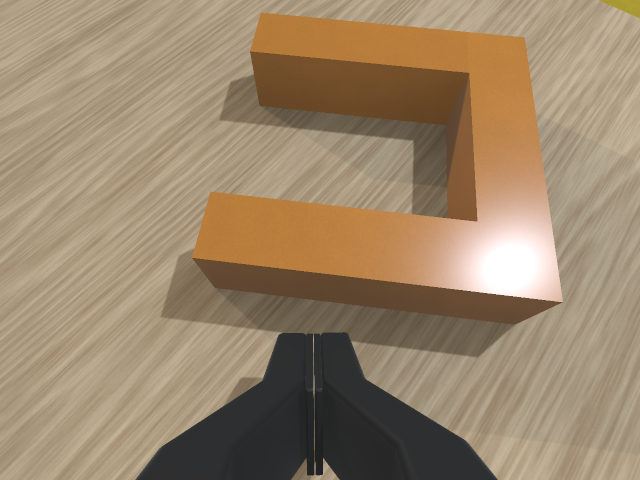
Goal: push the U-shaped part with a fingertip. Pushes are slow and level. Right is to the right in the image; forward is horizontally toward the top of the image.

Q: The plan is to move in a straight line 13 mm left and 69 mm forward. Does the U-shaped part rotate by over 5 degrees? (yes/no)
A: yes
